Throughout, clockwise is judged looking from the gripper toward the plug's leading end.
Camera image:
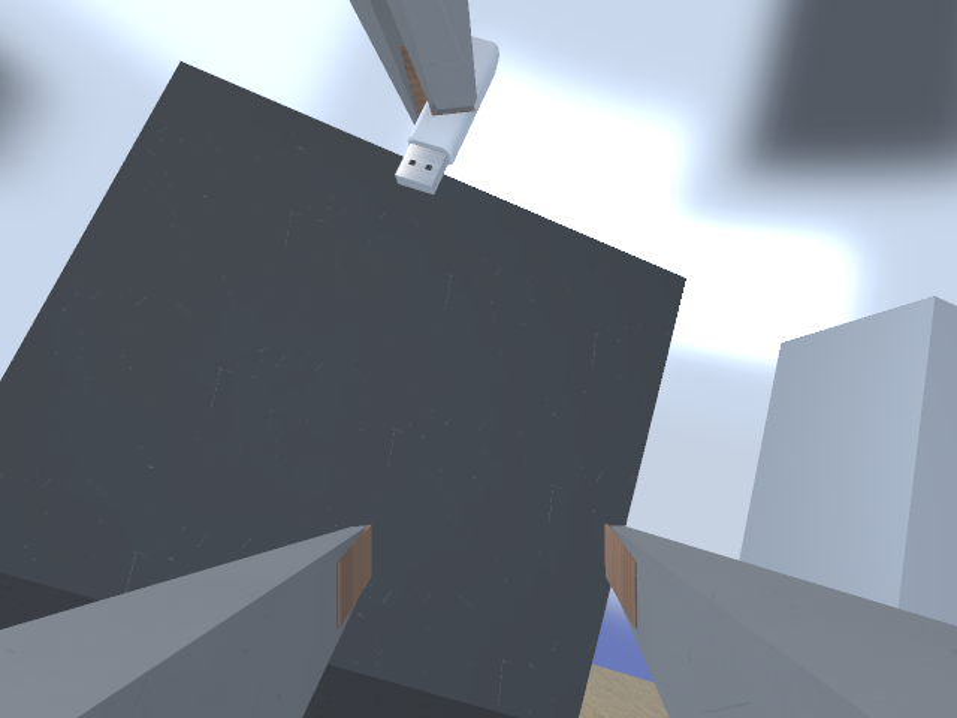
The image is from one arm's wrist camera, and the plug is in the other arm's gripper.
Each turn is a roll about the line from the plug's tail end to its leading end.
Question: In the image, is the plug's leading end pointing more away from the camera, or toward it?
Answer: Toward
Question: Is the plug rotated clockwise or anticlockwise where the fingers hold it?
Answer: Clockwise
